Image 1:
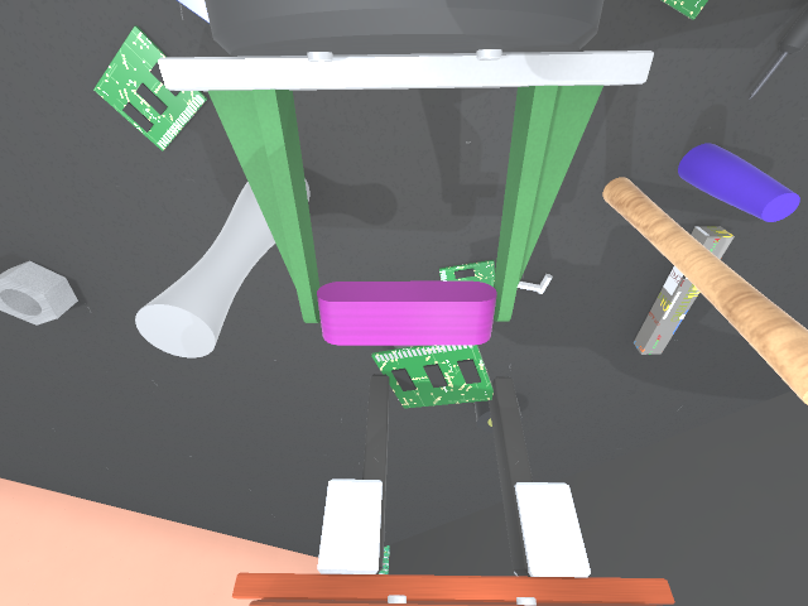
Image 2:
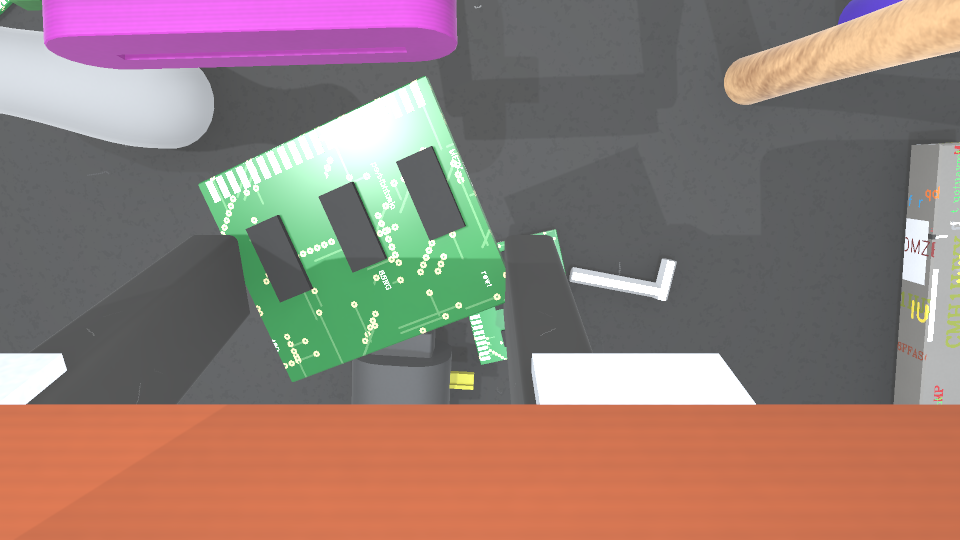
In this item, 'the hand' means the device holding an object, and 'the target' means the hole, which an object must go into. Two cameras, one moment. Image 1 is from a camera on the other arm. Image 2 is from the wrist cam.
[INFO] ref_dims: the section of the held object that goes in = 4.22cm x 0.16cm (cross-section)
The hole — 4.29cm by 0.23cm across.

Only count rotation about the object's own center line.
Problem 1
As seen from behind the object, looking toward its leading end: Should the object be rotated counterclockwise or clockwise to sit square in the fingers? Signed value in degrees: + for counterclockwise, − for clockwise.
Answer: -9
